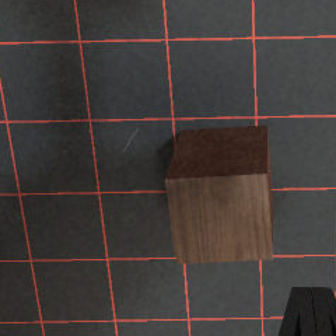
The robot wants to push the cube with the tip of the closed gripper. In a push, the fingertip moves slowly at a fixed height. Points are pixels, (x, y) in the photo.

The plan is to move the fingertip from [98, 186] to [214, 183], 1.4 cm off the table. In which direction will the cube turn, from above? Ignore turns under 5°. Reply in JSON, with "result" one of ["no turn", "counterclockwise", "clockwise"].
{"result": "no turn"}
